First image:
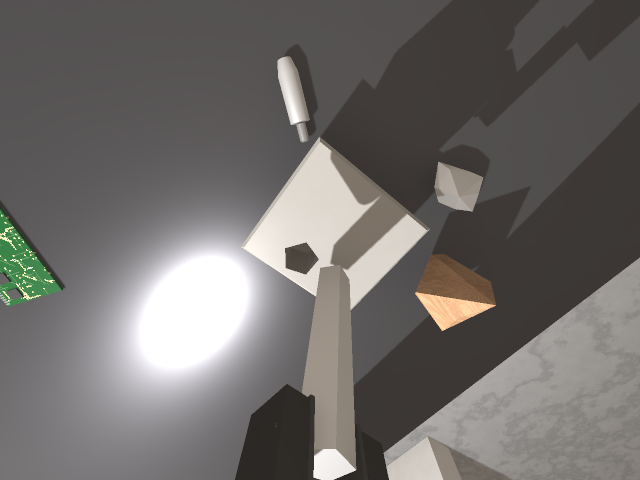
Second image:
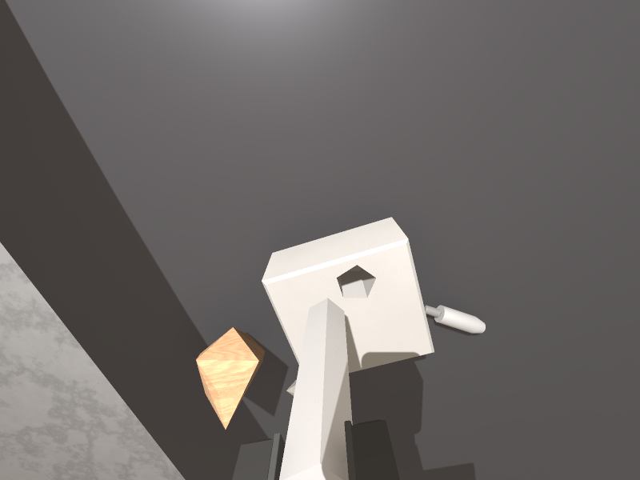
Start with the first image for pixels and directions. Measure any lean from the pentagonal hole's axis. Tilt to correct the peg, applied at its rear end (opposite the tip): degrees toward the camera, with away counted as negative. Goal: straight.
6°
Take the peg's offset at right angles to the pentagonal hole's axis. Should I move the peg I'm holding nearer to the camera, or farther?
I should move it nearer.
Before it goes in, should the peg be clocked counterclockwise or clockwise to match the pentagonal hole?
counterclockwise
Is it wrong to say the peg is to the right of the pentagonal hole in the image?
No
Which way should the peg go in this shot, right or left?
It should go left.
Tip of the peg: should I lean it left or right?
Left.
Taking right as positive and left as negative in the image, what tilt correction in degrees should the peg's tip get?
-5°
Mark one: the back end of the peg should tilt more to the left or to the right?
right
